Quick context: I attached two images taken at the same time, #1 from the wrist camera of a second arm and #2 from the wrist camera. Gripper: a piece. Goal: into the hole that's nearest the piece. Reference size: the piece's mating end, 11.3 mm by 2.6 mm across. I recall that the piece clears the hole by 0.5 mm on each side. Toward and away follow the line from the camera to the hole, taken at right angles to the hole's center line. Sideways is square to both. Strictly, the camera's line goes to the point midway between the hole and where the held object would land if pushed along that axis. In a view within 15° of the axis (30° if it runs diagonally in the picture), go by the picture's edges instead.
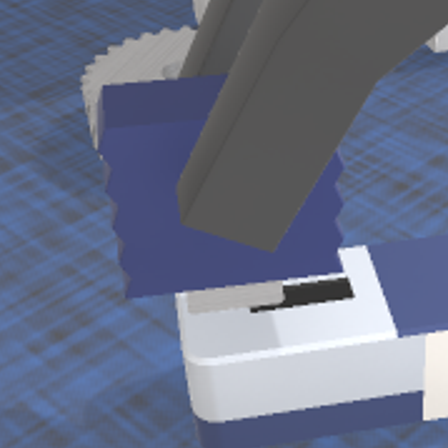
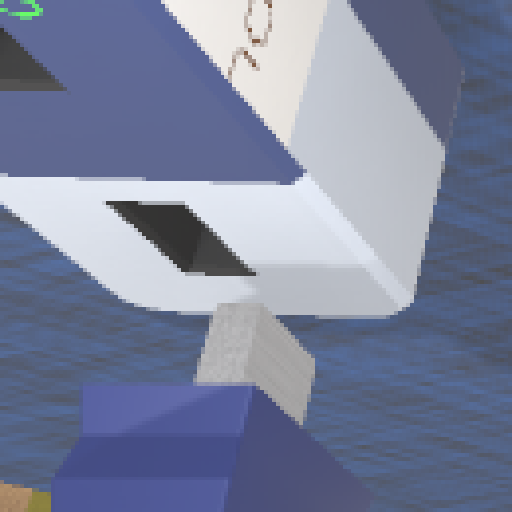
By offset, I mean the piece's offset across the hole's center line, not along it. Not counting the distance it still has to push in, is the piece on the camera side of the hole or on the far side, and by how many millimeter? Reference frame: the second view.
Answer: On the far side, 6.5 mm.
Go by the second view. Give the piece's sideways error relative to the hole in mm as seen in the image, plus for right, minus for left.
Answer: +5.9 mm
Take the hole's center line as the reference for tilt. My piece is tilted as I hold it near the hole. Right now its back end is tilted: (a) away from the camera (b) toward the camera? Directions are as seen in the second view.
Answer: b
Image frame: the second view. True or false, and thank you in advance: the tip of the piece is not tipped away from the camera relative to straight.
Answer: False
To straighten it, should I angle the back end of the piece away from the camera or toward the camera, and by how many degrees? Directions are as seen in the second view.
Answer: Away from the camera, 2 degrees
